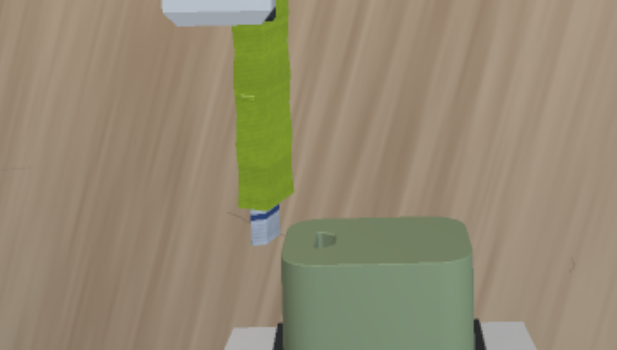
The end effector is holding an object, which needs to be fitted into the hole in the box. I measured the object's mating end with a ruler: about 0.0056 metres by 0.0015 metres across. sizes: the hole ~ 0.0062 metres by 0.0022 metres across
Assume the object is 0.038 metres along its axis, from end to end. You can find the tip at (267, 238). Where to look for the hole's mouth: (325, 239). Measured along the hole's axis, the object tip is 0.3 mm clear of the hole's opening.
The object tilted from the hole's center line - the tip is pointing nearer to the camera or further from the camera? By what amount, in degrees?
further, 4°
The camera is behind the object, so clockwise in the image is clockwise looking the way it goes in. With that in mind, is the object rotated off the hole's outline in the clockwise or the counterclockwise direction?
It's rotated off in the clockwise direction.
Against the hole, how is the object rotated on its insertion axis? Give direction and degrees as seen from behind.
Clockwise 22°
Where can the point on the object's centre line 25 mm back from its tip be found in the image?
(260, 29)
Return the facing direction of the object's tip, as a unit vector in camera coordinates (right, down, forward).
[0.02, 0.99, 0.15]
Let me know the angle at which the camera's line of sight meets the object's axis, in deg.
69°
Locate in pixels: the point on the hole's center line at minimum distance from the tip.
(325, 236)
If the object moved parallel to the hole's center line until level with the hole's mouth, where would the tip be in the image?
(268, 241)
